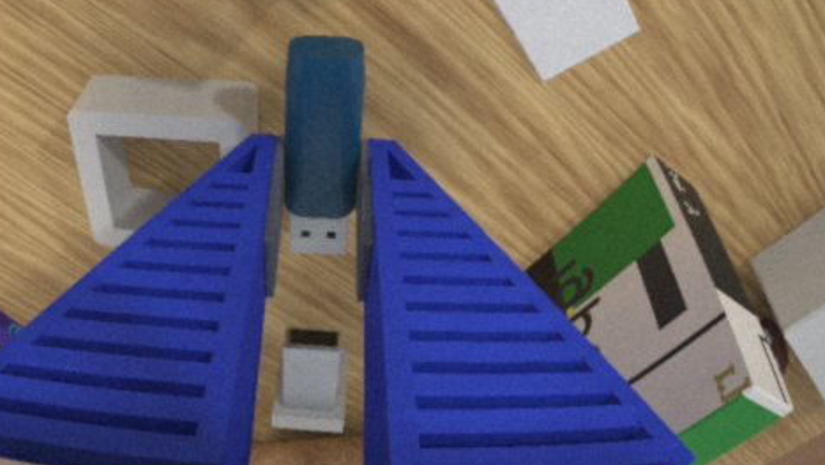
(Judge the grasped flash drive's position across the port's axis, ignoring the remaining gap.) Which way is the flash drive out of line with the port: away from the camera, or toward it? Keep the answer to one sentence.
It is out of line toward the camera.

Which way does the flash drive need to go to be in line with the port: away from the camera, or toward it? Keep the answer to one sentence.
It needs to go away from the camera.

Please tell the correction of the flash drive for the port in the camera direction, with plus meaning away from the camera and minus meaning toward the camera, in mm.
+2.7 mm
